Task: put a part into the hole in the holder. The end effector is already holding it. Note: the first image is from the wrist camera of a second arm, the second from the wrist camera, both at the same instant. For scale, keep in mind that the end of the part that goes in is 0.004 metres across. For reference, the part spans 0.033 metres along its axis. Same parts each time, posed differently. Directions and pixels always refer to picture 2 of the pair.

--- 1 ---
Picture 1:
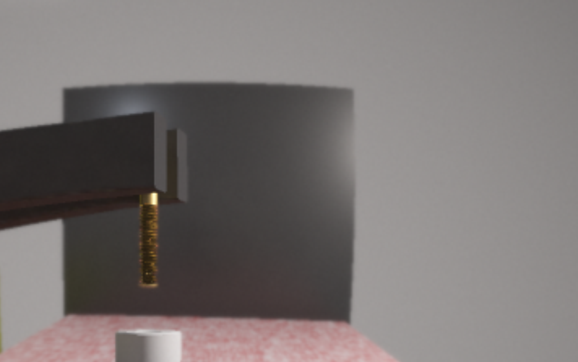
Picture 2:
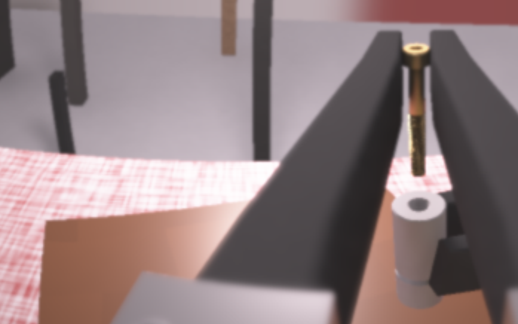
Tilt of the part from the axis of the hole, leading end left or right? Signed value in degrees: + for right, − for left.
0

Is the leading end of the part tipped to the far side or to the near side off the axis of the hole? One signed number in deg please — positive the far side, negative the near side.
0

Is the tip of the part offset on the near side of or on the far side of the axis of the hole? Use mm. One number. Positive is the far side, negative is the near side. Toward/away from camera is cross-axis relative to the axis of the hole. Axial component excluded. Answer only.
0

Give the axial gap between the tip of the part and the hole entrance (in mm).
10

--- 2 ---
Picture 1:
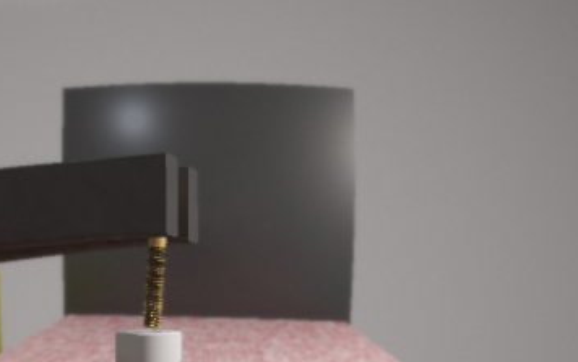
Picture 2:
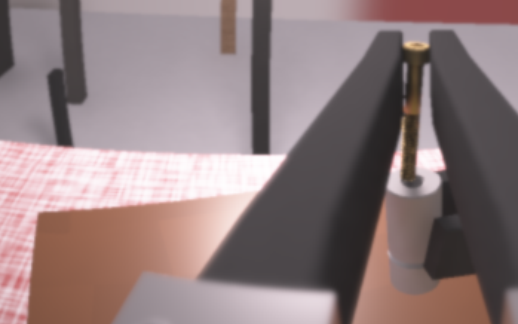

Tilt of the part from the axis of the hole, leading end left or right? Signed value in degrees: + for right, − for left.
-5

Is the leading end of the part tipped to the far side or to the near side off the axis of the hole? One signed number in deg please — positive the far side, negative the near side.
-6

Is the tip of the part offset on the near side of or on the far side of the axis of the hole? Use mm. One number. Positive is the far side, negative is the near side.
0

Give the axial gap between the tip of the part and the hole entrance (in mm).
1
